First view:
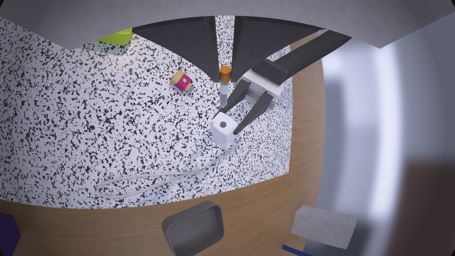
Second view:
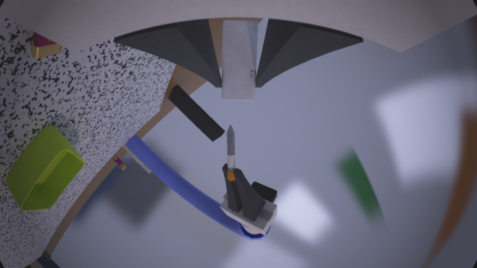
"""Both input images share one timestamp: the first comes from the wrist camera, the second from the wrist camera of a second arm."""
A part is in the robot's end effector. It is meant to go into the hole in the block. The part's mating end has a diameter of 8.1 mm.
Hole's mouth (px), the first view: (223,124)
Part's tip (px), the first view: (222,107)
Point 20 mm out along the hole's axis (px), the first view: (223,117)
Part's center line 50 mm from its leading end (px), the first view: (225,78)
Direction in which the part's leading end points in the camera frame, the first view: [-0.06, 0.41, 0.91]
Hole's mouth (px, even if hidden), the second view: (238,97)
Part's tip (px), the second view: (230,124)
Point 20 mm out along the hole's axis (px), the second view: (237,117)
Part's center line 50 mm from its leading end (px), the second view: (231,170)
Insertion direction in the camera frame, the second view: [0.03, -0.91, -0.42]
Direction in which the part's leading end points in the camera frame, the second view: [0.00, -0.92, -0.39]
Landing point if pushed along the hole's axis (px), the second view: (230,99)
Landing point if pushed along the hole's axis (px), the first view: (222,116)
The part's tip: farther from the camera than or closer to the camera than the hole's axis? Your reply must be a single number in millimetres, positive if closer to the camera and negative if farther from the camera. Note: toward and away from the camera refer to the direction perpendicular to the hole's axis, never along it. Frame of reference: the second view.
9.0
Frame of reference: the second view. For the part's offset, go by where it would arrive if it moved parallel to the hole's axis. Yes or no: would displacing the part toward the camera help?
No
